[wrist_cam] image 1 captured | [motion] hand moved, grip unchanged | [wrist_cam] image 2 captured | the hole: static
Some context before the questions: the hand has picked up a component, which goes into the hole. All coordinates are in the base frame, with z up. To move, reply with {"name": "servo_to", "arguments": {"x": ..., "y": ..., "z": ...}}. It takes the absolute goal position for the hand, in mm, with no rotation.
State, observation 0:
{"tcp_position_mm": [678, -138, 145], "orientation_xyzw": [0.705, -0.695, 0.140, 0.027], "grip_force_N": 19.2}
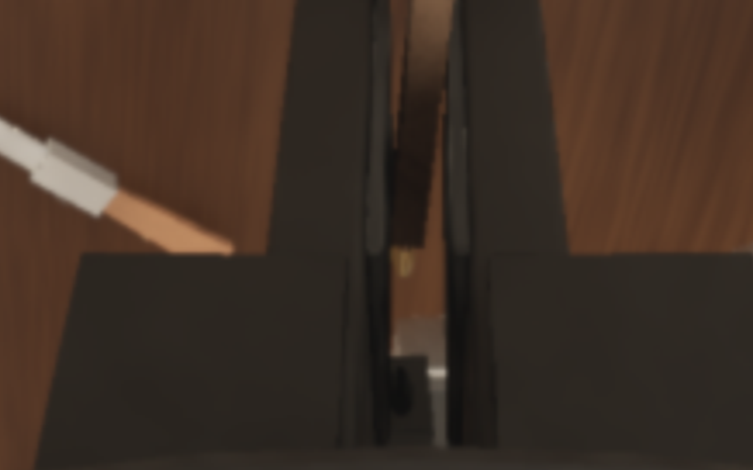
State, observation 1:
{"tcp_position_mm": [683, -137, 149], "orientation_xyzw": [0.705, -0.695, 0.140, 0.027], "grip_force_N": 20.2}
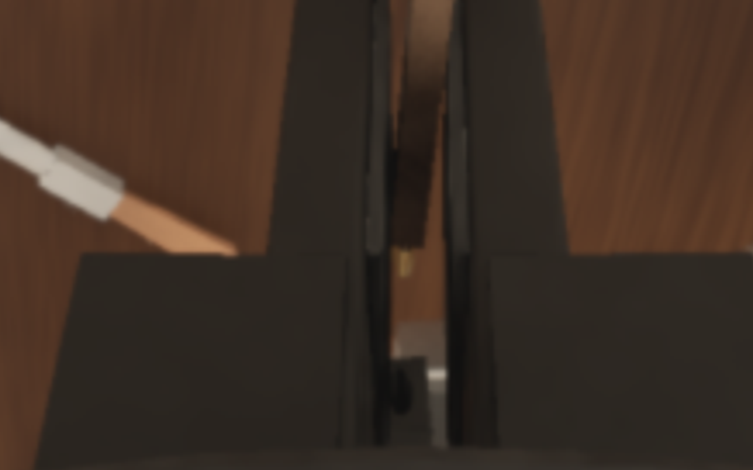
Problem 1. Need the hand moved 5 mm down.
{"name": "servo_to", "arguments": {"x": 683, "y": -137, "z": 144}}
